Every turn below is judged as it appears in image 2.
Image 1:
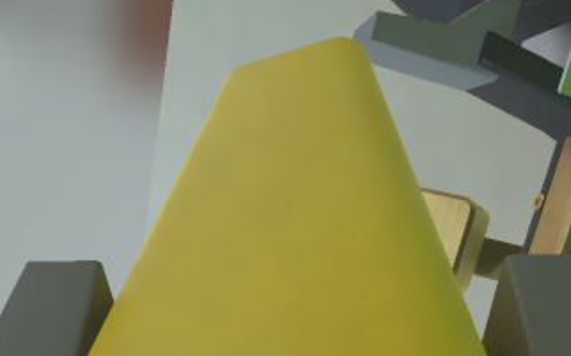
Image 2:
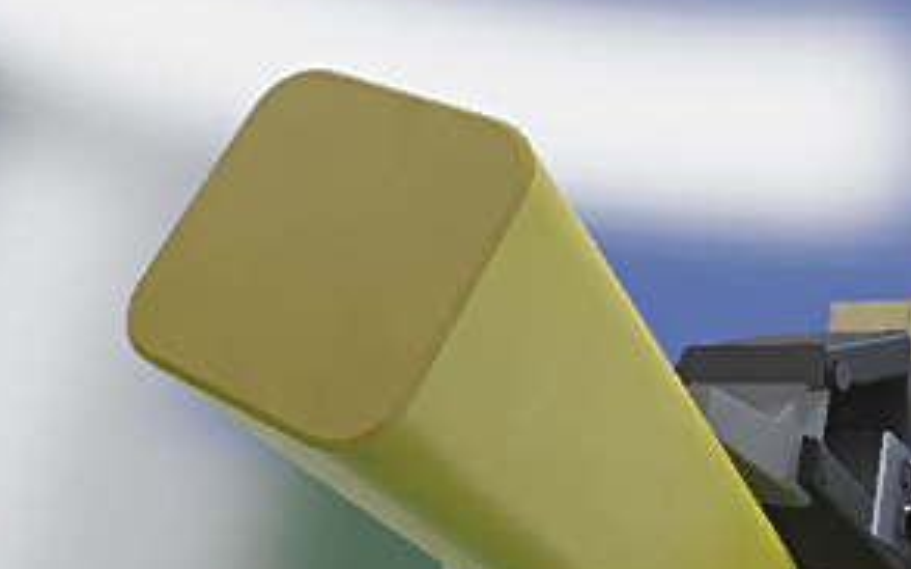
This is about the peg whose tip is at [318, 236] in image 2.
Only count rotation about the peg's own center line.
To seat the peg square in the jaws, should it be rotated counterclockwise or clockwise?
counterclockwise
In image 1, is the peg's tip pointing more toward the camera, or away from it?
away
